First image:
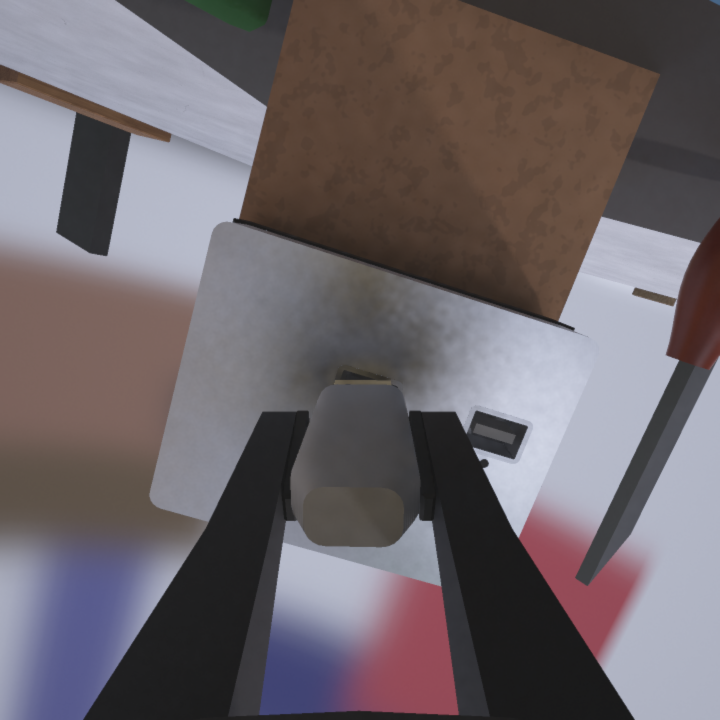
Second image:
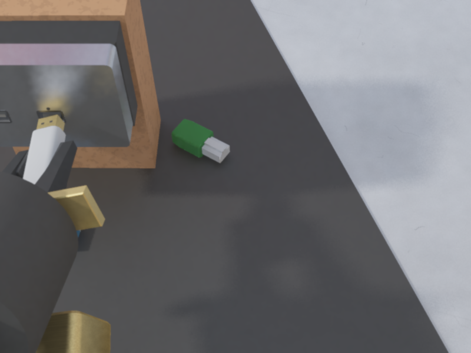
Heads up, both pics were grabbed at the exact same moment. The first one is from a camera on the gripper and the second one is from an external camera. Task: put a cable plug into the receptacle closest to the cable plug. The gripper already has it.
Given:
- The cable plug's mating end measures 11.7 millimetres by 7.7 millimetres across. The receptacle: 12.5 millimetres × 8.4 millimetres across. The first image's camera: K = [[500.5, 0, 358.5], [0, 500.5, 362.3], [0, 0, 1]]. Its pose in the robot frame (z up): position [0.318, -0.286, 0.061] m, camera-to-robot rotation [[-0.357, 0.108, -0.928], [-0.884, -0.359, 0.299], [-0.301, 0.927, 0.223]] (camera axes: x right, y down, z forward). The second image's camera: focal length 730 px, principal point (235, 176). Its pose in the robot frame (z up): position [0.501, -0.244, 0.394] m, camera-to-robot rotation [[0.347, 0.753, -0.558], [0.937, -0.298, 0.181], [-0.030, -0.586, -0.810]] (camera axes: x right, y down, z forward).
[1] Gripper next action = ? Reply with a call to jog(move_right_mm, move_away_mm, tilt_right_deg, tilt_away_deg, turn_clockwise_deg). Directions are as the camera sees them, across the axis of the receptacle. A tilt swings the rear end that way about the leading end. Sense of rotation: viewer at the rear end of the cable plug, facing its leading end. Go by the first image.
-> jog(0.5, 0.5, 2, 0, 18)
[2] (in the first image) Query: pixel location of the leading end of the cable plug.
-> (362, 397)
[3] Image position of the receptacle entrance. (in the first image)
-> (365, 395)
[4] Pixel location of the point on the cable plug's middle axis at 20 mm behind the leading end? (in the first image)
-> (360, 431)
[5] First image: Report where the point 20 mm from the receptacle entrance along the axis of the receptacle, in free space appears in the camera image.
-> (366, 429)
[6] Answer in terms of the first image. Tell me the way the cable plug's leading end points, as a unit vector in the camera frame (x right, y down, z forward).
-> [0.03, -0.23, 0.97]
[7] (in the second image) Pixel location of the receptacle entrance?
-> (51, 116)
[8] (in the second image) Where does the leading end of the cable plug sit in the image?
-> (51, 120)
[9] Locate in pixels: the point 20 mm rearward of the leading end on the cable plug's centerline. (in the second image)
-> (46, 149)
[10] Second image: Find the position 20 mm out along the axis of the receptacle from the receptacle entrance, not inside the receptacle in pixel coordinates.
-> (44, 145)
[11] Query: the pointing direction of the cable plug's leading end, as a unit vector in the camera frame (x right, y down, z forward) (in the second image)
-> [0.00, -0.81, 0.59]
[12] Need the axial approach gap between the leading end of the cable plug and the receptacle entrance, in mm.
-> 2.6 mm
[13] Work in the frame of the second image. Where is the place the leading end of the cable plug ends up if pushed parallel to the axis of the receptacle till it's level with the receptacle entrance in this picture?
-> (52, 117)
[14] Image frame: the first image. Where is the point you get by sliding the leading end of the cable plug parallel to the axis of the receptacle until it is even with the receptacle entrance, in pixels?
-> (362, 393)
